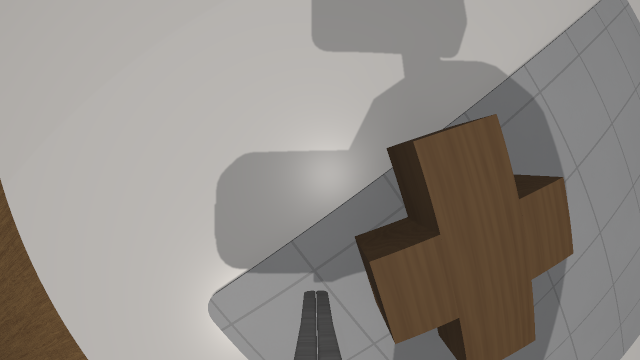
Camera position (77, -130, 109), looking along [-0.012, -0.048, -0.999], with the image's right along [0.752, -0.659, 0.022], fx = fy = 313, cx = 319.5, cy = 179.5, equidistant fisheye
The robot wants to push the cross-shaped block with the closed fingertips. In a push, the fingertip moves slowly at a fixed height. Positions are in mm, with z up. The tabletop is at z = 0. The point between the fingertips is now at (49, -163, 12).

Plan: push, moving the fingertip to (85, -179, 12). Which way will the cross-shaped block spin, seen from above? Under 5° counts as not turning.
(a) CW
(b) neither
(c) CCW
b

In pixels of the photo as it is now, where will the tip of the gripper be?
(426, 261)

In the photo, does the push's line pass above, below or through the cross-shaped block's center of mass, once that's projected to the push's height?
Through it

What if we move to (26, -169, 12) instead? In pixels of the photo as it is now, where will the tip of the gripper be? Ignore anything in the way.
(279, 345)
